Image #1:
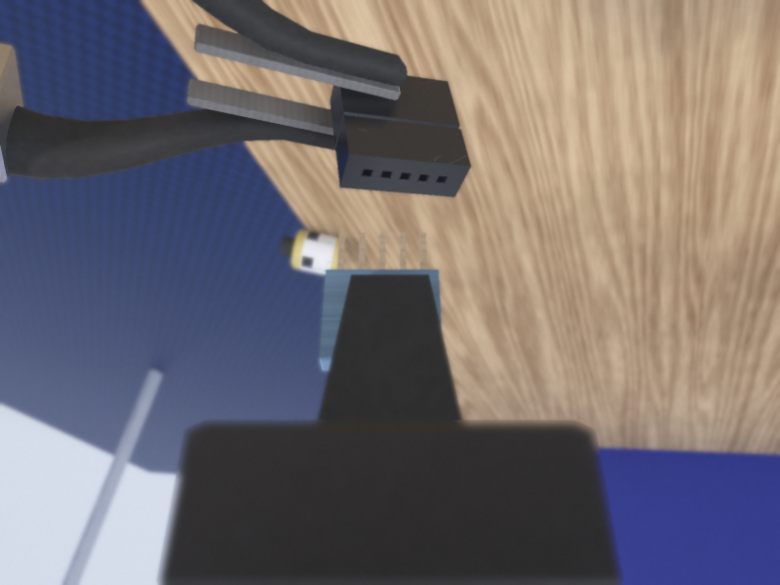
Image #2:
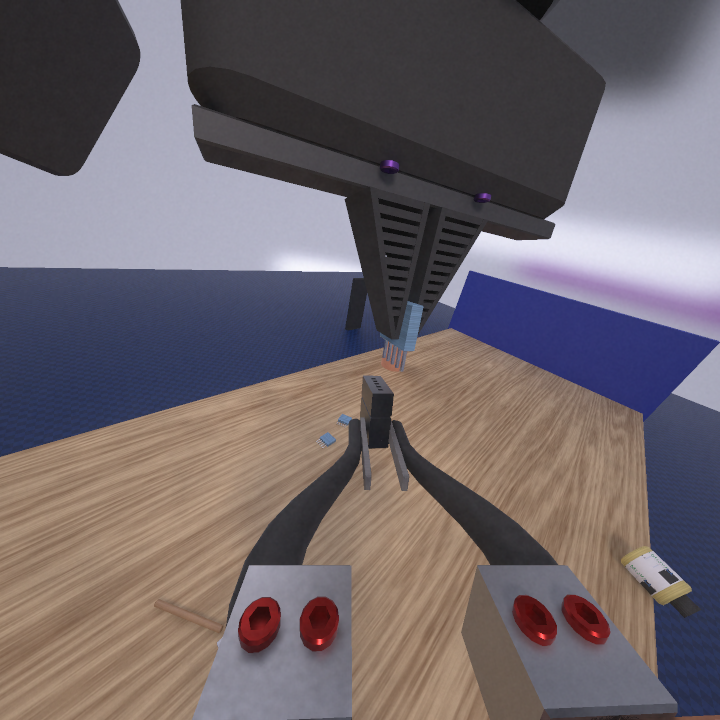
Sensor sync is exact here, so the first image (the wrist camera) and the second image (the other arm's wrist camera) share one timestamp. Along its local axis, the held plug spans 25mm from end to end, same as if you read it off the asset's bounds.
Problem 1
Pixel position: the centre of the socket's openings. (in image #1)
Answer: (405, 177)

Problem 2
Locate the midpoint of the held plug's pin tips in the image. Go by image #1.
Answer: (382, 234)

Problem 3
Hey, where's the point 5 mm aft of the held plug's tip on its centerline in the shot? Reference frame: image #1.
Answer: (382, 258)

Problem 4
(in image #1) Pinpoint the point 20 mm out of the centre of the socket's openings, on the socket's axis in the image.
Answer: (423, 269)

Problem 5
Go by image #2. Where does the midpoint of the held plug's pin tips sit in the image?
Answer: (392, 364)

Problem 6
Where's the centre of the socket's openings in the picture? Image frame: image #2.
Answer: (376, 383)

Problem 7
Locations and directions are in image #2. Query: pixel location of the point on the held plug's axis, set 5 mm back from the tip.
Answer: (394, 352)

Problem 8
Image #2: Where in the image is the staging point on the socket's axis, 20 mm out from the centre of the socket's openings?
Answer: (381, 336)

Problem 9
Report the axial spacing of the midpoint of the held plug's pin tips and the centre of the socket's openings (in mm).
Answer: 9.9

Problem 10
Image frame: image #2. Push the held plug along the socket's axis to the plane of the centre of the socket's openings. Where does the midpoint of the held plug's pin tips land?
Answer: (389, 387)

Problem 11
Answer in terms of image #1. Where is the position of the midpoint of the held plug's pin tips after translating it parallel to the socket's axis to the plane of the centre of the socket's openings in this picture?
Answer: (375, 191)

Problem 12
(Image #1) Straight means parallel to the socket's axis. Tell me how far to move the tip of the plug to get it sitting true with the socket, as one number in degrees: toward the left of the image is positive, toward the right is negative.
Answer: 7°

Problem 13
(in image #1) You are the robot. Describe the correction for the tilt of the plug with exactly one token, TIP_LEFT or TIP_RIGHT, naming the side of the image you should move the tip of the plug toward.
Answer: TIP_LEFT

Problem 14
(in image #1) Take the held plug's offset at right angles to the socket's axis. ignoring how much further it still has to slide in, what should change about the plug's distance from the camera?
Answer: make it closer

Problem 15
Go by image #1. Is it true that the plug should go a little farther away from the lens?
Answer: No

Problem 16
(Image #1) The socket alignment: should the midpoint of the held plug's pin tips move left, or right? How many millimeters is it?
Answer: 5.7 mm right

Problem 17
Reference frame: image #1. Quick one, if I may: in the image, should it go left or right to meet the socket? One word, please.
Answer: right

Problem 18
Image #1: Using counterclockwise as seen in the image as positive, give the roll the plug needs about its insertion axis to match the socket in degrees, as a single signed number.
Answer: -15
